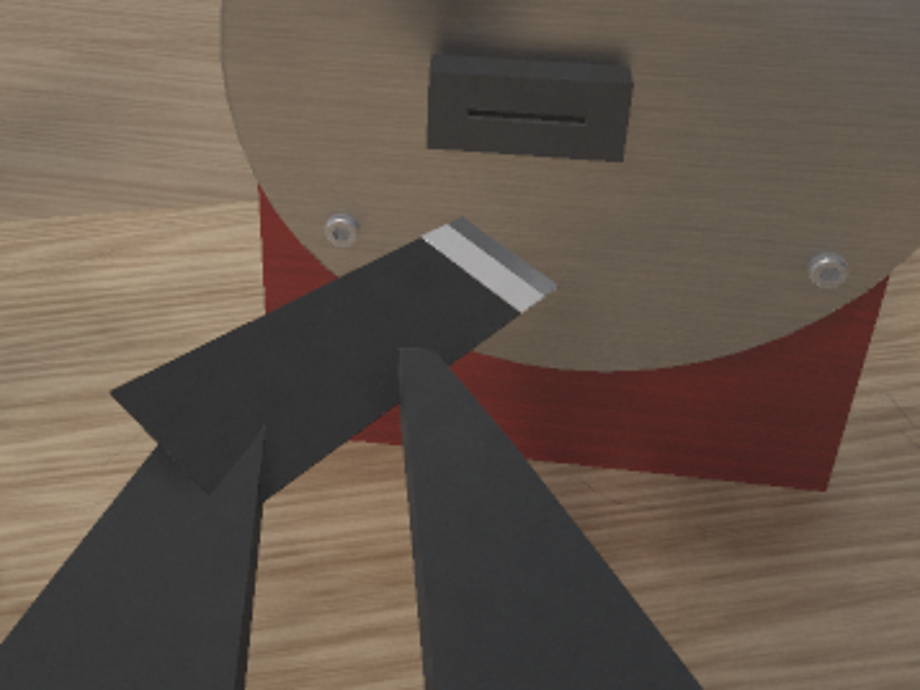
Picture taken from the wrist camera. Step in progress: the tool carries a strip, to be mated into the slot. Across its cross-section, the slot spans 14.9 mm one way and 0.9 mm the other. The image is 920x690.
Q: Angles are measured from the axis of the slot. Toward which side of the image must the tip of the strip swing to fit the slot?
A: Left

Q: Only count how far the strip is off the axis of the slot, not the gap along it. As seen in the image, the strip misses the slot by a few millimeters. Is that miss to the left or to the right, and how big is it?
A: To the left, 2.5 mm

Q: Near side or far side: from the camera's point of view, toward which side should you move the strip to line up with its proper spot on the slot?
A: Near side

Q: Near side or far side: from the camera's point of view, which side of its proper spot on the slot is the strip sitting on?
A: Far side

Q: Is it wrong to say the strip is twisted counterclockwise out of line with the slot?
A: Yes

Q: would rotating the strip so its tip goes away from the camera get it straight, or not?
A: no

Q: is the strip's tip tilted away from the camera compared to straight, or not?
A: yes

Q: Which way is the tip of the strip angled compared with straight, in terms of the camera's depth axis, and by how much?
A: Away from the camera, 20°

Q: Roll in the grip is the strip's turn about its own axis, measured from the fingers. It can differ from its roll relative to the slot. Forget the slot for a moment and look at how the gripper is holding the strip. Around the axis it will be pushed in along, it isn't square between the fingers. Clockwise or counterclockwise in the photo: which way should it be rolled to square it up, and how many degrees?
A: counterclockwise, 25 degrees

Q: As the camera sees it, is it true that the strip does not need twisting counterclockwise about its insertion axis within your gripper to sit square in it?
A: No
